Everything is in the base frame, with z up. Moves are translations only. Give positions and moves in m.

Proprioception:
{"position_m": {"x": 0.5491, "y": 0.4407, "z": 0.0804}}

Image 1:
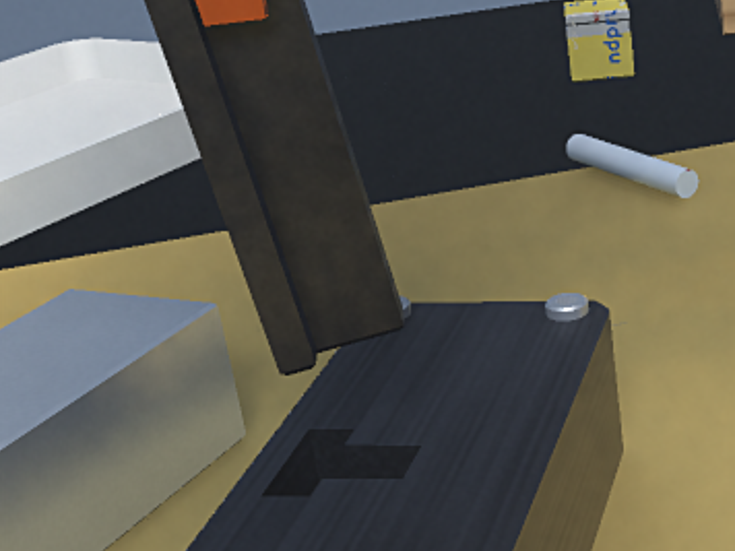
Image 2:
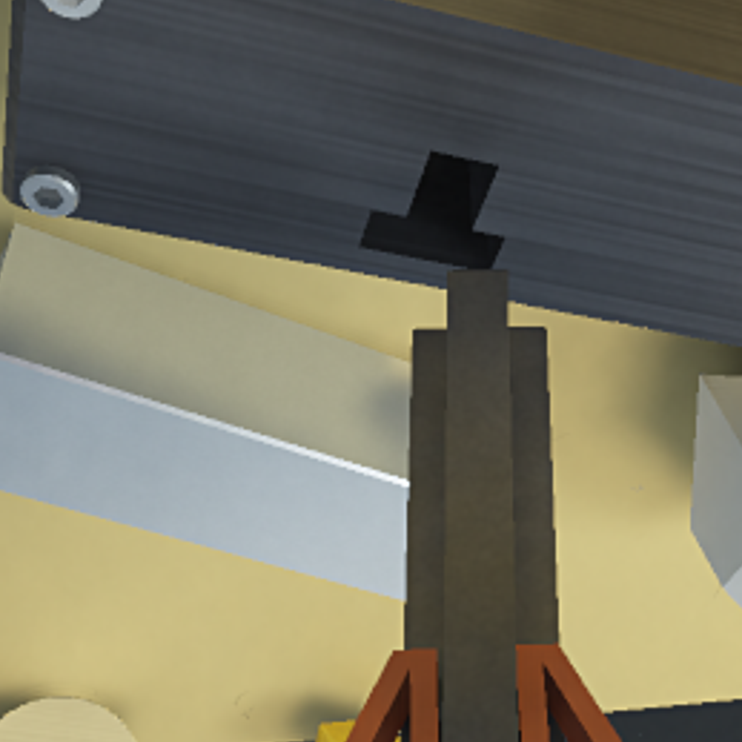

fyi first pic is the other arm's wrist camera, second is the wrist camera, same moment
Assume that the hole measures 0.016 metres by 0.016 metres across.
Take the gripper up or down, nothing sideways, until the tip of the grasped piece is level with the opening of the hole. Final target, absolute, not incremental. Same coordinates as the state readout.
{"x": 0.5491, "y": 0.4407, "z": 0.0629}
